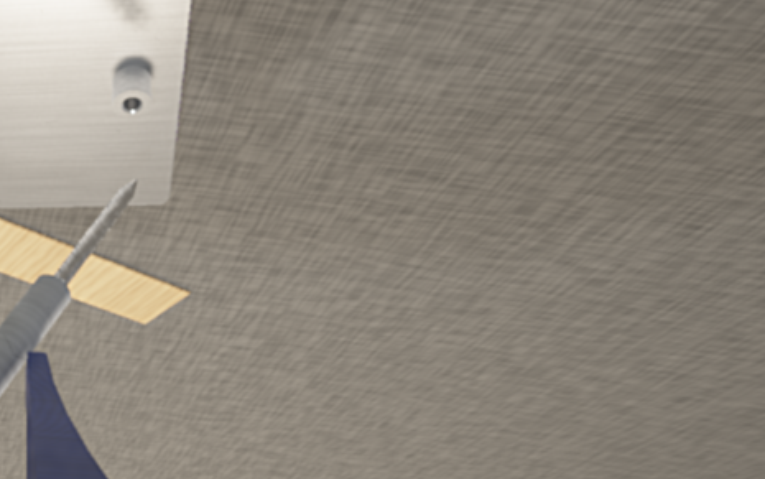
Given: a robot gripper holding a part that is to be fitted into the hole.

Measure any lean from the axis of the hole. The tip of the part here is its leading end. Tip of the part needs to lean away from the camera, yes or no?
No

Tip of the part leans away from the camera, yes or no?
Yes

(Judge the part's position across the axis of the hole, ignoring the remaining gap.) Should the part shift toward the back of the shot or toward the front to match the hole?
Toward the back

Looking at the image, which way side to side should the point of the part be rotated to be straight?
Left

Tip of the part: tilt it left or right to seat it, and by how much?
Left by 26°

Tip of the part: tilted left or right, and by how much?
Right by 26°
